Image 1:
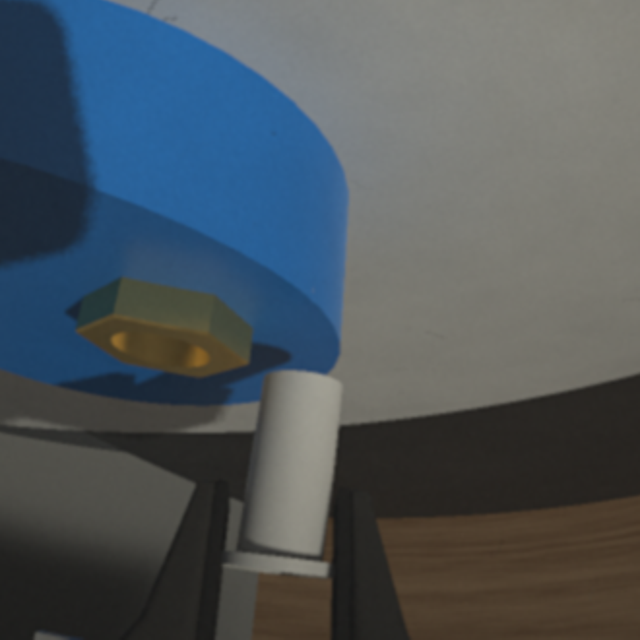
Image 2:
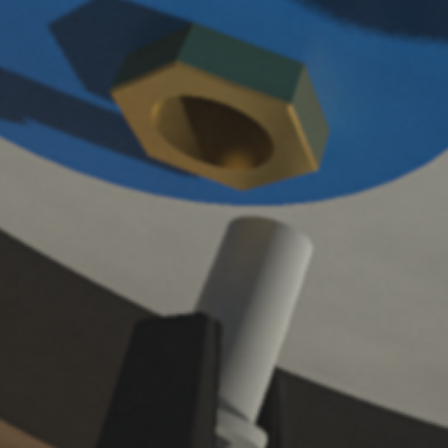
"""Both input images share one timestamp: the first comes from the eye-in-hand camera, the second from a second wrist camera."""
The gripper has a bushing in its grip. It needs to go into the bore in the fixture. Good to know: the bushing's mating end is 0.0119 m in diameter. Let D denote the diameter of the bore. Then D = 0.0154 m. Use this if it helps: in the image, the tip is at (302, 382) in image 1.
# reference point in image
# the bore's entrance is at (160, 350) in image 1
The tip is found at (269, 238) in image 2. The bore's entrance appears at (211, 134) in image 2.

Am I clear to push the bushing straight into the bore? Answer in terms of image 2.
Not yet. Move the bushing 11.3 mm left and 18.8 mm toward the camera. Then guide it straight in.
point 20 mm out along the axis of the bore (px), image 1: (138, 472)
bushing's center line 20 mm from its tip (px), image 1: (286, 507)
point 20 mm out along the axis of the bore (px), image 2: (154, 274)
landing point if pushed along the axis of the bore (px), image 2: (273, 225)
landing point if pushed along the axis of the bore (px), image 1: (304, 369)
